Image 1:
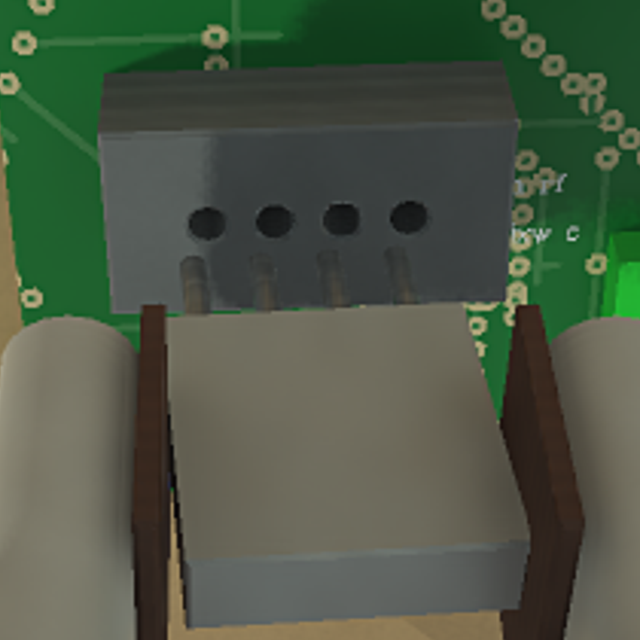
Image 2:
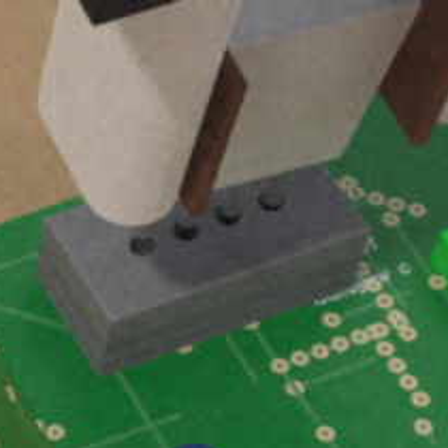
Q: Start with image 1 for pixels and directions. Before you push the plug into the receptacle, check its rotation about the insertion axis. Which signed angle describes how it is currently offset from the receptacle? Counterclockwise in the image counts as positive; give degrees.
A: -2°
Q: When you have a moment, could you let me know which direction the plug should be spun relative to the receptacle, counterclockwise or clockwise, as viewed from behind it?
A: Counterclockwise
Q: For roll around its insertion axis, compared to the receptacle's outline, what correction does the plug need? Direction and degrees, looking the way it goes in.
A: Counterclockwise 2°
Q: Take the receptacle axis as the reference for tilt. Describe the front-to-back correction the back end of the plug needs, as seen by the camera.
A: Leaning toward the camera
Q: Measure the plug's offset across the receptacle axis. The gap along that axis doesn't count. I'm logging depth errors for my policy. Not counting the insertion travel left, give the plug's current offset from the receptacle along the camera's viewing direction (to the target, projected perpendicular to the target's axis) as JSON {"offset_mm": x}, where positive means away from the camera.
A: {"offset_mm": 1}
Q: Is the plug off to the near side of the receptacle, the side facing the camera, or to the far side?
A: far
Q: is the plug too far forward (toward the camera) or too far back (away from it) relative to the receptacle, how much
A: too far back, 1 mm
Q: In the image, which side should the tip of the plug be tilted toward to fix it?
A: Right
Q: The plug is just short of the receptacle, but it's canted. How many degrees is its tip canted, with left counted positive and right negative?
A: +5°
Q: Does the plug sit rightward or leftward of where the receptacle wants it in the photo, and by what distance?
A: Leftward, 1 mm
